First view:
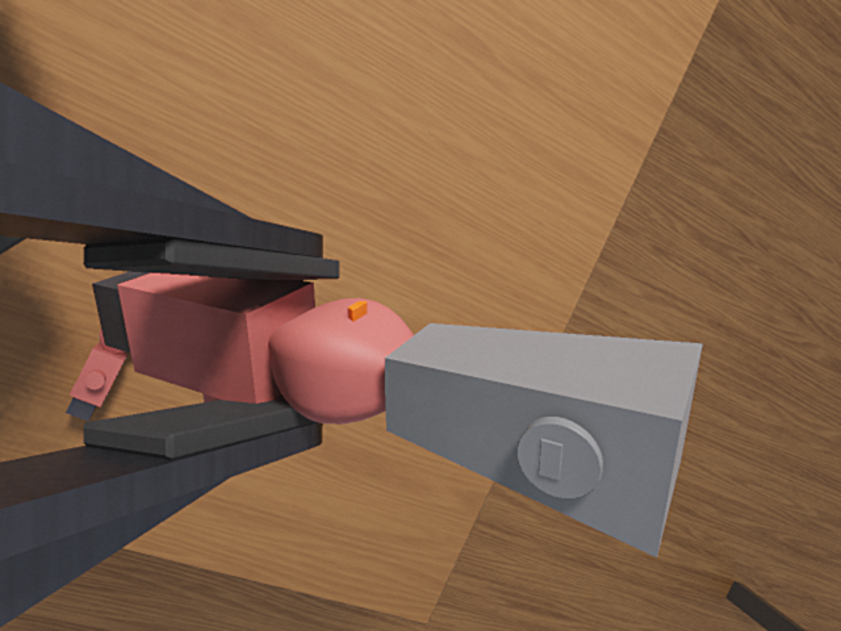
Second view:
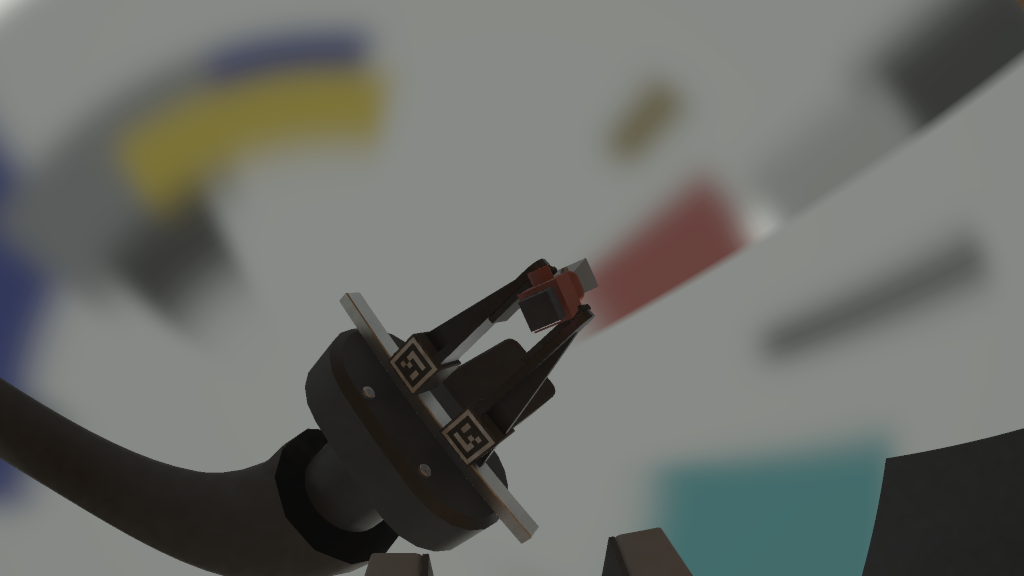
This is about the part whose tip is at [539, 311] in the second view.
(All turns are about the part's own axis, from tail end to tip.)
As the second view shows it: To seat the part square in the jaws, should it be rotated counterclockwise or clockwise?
Counterclockwise
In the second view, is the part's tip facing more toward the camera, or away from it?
Toward
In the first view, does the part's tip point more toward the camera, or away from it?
Away
